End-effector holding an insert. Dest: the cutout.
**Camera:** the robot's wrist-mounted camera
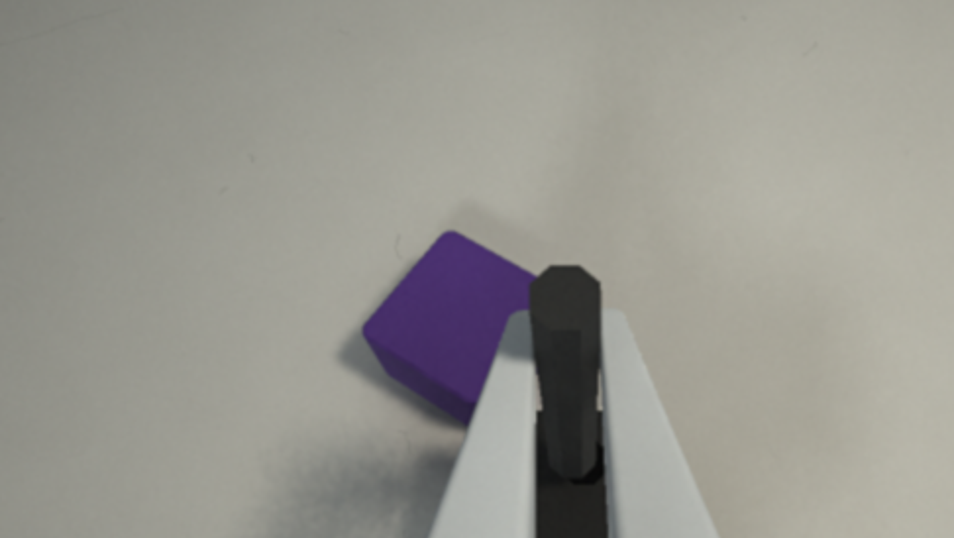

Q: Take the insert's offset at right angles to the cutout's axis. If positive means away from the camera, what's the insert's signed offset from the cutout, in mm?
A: -1 mm

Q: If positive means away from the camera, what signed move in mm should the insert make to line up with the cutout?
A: +1 mm

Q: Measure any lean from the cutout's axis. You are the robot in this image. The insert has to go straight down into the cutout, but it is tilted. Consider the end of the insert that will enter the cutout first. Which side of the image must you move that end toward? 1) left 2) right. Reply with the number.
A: 2

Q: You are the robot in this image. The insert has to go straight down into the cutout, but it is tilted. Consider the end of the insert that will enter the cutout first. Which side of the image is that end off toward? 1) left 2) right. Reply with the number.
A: 1

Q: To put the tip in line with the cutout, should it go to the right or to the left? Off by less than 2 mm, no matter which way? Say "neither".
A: right

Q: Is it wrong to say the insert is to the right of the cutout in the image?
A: Yes

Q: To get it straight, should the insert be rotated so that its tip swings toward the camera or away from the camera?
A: Toward the camera

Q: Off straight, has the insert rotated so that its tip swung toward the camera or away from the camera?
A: Away from the camera

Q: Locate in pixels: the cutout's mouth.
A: (584, 461)

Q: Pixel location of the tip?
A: (572, 455)

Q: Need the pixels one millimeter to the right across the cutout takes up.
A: 4.4

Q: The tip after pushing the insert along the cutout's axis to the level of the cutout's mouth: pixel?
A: (574, 469)
